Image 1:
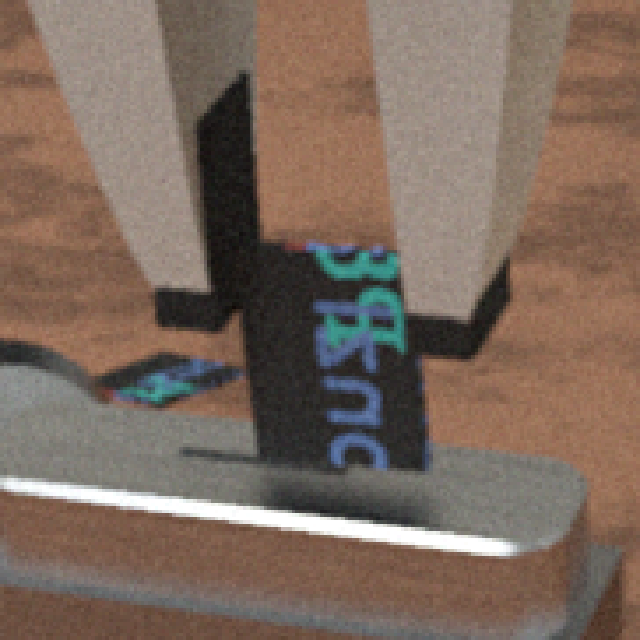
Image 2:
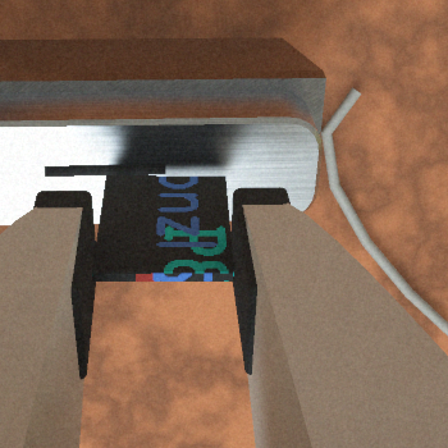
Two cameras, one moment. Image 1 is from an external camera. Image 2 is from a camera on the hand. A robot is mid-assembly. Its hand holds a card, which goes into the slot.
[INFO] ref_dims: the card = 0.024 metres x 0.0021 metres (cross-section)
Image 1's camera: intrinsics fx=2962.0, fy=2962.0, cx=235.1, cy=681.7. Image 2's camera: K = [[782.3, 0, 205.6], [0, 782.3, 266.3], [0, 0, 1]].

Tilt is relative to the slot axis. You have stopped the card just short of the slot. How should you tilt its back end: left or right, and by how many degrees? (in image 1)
Right, 2°
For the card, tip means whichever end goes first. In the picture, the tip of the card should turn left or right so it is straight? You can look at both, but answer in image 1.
left
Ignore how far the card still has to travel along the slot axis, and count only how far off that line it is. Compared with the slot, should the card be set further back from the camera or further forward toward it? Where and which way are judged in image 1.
Further back
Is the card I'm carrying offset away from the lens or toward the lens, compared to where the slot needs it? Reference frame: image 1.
It's offset toward the lens.
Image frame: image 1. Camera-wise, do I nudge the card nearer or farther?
farther
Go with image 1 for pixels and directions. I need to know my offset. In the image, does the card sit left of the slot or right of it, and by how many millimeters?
Right of it, 11.0 mm
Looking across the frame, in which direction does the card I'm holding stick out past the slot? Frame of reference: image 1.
To the right.
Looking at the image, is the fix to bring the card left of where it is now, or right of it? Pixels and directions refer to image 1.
The fix is to bring it left.
